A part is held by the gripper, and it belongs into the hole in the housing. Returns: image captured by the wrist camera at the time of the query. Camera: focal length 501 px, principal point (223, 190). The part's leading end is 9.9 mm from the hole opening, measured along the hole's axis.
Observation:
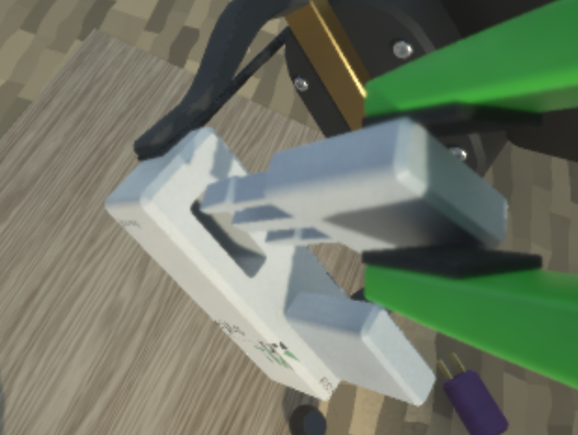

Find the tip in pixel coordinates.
(240, 216)
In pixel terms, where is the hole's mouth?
(230, 234)
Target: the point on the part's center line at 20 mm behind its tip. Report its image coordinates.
(318, 205)
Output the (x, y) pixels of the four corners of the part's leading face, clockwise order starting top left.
(207, 183), (278, 221), (272, 246), (199, 209)
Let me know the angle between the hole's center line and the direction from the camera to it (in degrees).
34
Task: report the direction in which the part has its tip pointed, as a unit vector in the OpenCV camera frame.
[-0.59, 0.12, 0.80]
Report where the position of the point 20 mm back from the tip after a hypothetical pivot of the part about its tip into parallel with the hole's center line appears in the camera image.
(313, 213)
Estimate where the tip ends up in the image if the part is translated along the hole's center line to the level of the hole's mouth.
(213, 216)
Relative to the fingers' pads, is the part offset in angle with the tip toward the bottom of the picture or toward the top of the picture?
down
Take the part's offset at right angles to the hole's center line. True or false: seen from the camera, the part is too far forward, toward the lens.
True
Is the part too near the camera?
Yes
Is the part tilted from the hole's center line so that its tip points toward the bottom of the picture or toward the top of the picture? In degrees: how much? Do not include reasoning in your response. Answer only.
4° down
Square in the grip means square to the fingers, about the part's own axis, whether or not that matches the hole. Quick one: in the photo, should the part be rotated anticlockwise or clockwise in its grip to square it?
It should be rotated anticlockwise in its grip.
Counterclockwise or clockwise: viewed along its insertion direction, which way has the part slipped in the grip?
It has slipped clockwise in the grip.
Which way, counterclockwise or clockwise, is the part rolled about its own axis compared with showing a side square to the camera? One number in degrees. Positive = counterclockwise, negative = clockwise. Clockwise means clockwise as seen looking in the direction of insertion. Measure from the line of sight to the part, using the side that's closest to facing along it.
-29
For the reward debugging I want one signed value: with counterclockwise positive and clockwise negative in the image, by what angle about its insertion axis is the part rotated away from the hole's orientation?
22°
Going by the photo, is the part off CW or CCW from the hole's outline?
It's off 22° CCW.
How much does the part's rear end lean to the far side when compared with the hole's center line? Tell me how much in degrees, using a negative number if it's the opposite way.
+3
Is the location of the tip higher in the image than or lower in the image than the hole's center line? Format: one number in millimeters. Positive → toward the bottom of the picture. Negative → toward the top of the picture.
-3.6
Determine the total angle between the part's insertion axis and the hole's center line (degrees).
5
